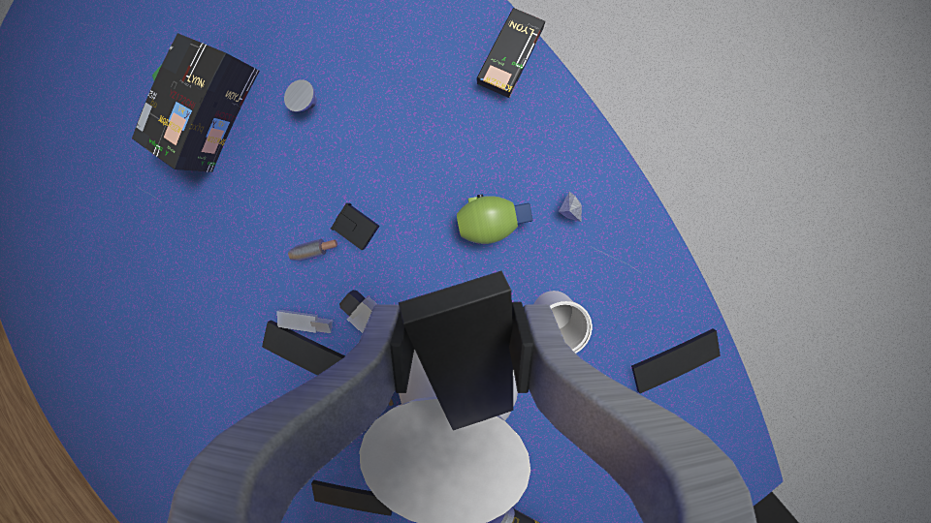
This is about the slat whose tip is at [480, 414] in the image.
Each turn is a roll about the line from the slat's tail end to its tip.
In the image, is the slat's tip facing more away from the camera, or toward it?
Away
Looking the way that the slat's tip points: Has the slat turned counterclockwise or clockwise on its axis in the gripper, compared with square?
Counterclockwise
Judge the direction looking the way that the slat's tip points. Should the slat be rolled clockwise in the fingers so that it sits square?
Yes
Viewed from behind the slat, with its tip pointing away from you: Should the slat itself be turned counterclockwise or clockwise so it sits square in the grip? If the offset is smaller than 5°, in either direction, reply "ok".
Clockwise
